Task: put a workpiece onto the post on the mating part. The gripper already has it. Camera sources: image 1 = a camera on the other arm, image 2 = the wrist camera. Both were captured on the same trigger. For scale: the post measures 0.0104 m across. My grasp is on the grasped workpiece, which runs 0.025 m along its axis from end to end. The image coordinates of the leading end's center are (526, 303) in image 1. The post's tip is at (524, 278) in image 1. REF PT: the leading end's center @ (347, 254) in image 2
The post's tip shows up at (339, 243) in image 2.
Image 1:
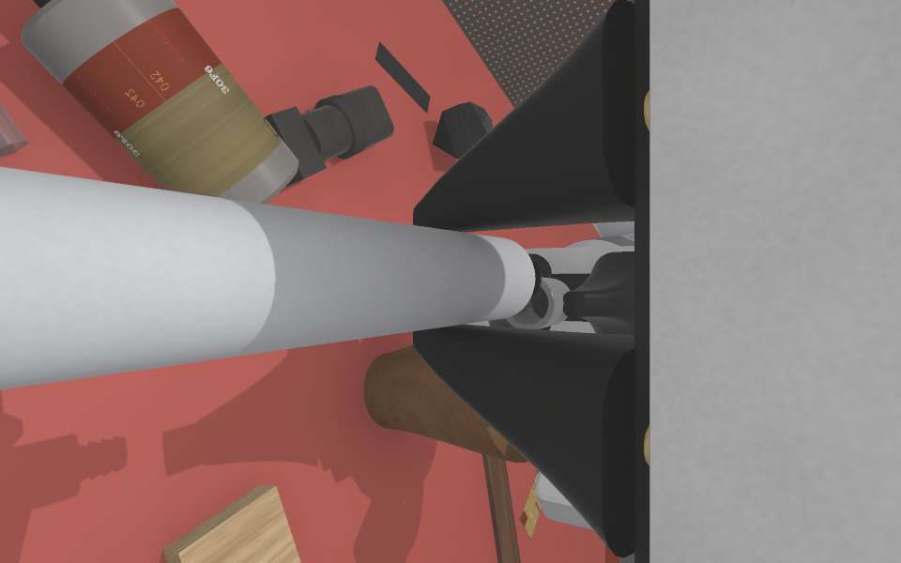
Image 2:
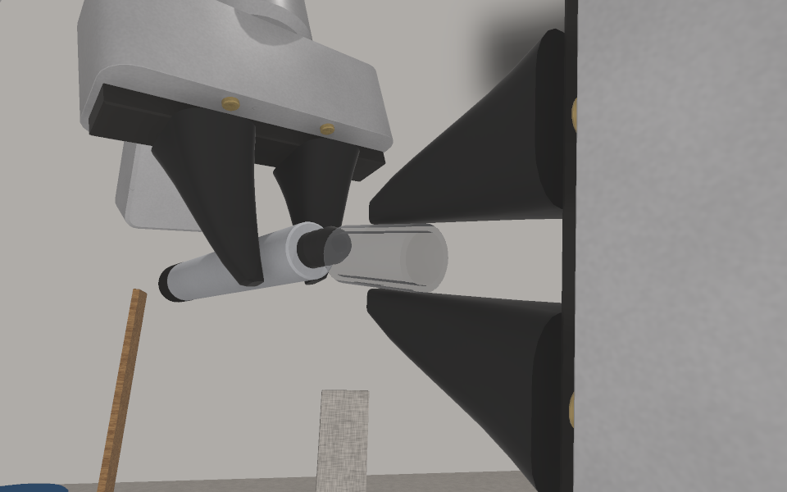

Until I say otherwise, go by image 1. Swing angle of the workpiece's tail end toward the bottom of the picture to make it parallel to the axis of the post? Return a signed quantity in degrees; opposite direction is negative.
-1

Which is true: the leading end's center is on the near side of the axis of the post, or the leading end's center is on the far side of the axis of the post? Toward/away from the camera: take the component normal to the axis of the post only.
far side

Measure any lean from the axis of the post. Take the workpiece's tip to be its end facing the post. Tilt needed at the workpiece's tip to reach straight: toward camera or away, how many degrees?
Away, 10°

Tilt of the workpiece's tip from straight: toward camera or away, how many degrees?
Toward, 10°

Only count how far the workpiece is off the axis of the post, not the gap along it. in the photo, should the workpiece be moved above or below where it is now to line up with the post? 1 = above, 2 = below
1

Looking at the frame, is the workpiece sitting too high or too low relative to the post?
Too low
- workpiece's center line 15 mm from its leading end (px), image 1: (541, 302)
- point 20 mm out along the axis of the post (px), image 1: (558, 278)
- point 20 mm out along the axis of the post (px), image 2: (392, 230)
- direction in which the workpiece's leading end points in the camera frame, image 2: [-0.68, -0.01, 0.73]
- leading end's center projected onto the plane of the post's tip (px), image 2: (321, 259)
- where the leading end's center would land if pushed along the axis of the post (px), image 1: (507, 305)
